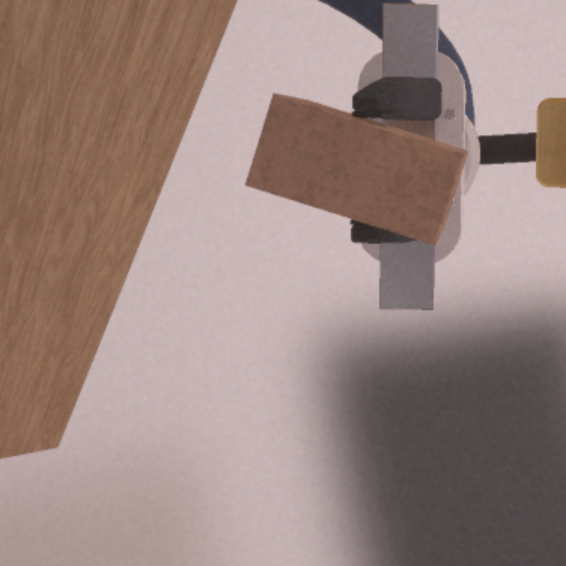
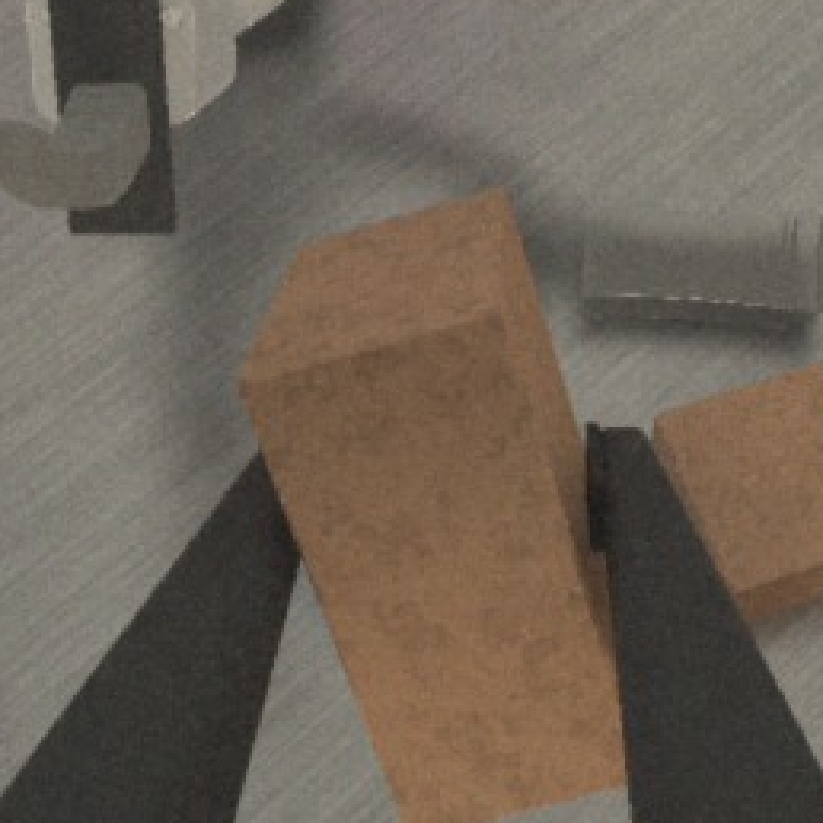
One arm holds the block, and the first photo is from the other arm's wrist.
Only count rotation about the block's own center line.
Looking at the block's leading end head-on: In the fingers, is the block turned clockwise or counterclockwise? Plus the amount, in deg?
clockwise, 17°
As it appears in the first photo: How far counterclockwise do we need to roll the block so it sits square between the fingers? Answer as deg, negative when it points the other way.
17
